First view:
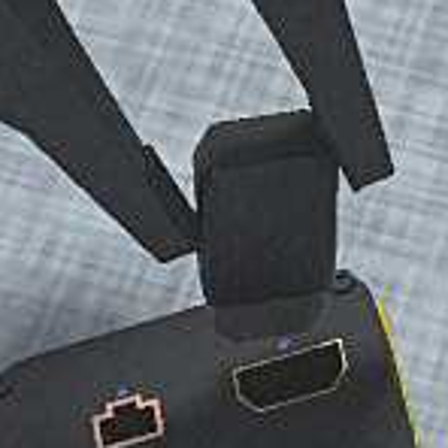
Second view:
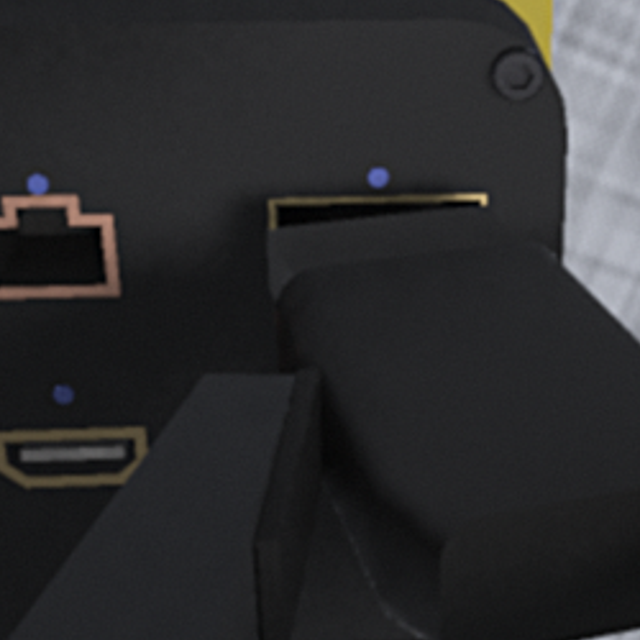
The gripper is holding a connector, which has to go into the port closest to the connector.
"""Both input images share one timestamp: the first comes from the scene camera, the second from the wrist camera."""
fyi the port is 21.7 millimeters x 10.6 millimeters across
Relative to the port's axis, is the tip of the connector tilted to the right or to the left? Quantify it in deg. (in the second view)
Left, 14°
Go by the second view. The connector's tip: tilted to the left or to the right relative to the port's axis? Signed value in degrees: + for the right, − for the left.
-14
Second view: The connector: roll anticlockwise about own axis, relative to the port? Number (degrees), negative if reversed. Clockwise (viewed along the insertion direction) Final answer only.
0
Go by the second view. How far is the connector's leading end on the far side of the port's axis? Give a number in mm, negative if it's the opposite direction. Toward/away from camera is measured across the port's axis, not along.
-5
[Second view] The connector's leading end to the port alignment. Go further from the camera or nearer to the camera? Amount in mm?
Further, 5 mm
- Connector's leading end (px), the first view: (267,317)
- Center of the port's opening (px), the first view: (291,377)
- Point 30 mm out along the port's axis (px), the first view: (255,293)
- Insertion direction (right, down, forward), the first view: [0.33, 0.48, 0.81]
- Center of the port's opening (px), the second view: (379,248)
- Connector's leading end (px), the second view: (378,266)
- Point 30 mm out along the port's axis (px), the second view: (390,380)
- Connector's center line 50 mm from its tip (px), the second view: (577,547)
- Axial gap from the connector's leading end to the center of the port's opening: 15 mm
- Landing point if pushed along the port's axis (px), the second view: (374,207)
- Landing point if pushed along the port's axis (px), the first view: (285,360)
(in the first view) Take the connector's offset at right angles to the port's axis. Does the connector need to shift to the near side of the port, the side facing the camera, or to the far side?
near
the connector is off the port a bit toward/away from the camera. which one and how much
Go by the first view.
away, 5 mm
